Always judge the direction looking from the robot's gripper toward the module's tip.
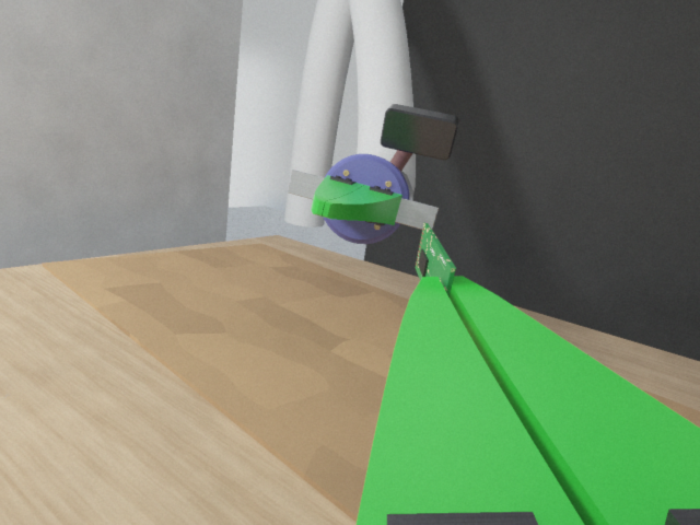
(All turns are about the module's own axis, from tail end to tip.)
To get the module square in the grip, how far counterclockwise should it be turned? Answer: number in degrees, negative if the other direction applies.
10
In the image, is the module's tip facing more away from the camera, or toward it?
away
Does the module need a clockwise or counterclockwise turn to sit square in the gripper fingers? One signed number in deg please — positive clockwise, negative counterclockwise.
-10
